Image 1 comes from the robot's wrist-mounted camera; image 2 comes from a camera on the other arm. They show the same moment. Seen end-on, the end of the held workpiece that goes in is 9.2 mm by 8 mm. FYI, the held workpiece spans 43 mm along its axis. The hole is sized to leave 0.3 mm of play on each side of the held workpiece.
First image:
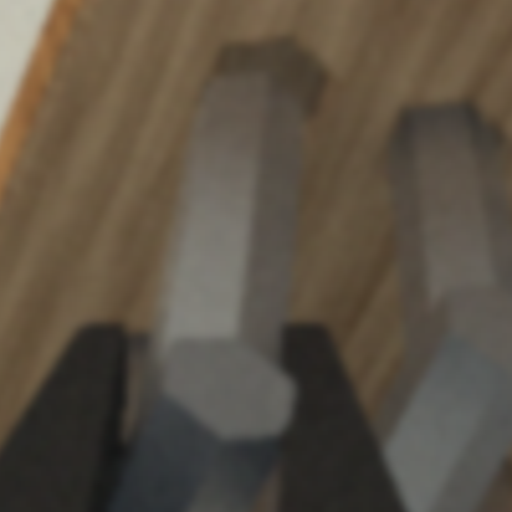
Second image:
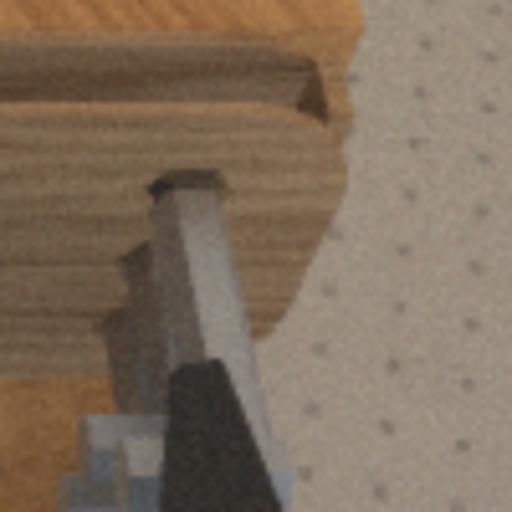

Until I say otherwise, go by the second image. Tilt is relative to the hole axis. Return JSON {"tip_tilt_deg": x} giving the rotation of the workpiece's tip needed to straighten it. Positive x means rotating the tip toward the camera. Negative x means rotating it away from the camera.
{"tip_tilt_deg": 2.7}

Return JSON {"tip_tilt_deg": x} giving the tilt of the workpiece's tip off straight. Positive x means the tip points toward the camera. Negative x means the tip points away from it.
{"tip_tilt_deg": -2.7}
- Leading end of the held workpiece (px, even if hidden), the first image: (249, 114)
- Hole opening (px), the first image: (269, 95)
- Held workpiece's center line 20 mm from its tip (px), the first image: (228, 263)
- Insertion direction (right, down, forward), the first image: [0.00, -0.40, 0.92]
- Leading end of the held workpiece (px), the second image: (184, 205)
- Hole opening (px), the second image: (184, 194)
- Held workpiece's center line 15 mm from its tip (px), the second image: (205, 304)
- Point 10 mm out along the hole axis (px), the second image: (197, 261)
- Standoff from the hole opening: 3 mm
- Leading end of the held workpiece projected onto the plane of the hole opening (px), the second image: (181, 187)
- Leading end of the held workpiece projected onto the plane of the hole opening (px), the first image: (250, 96)

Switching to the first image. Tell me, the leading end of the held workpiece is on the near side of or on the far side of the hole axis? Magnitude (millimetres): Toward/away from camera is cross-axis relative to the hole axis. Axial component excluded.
0 mm
